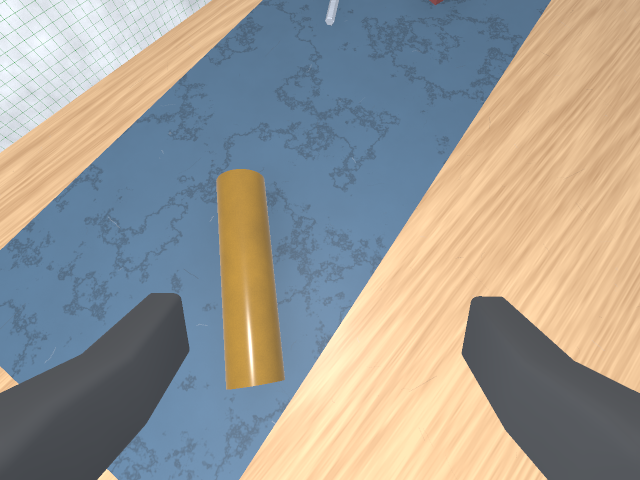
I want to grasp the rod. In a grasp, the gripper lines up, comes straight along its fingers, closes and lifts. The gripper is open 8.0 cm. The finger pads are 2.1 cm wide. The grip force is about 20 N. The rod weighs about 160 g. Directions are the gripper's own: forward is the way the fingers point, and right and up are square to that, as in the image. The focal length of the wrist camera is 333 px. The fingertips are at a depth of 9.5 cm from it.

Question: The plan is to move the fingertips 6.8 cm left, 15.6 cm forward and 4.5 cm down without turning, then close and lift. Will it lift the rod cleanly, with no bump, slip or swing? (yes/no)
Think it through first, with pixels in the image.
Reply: Open fingertips: (186, 254) and (288, 255)
Their height above the table: 1.4 cm
Way in: clear.
The fingers overlap it by 4.1 cm from their tips.
Width at the pads: 4.1 cm
Once gripped, the pads press on it about 10° from head-on.
Weight: about 160 g
Center of mass: (247, 272)
The pads can hold that.
Answer: yes

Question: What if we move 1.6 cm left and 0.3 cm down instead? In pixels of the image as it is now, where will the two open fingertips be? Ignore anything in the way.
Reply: (131, 333) and (406, 337)

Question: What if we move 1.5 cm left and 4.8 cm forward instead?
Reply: (196, 258) and (386, 259)

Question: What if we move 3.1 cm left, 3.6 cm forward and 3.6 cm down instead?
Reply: (158, 347) and (346, 349)

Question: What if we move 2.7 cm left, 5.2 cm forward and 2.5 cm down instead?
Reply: (179, 304) and (353, 306)

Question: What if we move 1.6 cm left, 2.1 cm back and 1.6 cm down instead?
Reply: (96, 432) and (424, 437)

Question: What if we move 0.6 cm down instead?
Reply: (188, 341) and (462, 345)

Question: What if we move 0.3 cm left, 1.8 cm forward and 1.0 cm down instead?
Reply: (200, 317) and (431, 320)
